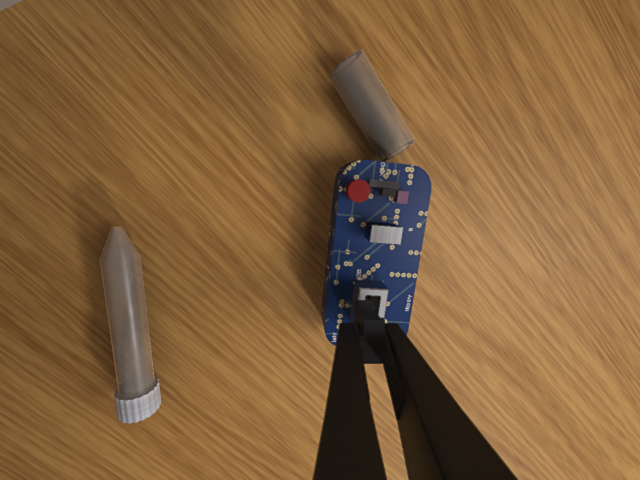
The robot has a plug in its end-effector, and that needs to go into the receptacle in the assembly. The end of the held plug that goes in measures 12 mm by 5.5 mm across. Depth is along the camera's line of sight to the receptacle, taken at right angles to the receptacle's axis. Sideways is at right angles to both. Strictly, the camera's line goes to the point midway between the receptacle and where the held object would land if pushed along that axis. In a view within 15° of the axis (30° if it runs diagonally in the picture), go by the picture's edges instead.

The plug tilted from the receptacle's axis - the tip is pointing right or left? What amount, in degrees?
1 degree right
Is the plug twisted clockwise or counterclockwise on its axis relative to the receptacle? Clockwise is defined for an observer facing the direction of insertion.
Counterclockwise
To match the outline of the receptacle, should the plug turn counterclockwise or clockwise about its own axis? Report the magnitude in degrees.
4 degrees clockwise
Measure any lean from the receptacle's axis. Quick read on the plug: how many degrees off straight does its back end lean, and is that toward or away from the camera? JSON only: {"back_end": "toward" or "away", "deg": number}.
{"back_end": "toward", "deg": 5}
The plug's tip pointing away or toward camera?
away
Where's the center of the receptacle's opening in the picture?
(371,311)
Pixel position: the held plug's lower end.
(362,316)
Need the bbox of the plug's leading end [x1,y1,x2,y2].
[354, 299, 370, 332]
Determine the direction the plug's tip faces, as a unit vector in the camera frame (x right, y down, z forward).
[-0.04, -0.13, 0.99]
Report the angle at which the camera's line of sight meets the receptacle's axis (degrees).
30
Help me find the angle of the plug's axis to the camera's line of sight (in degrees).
25
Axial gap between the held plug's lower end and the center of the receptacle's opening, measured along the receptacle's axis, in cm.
0.3 cm
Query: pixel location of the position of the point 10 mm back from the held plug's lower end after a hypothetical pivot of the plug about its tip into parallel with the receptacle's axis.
(369,330)
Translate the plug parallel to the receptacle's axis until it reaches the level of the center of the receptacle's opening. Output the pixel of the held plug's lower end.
(360,312)
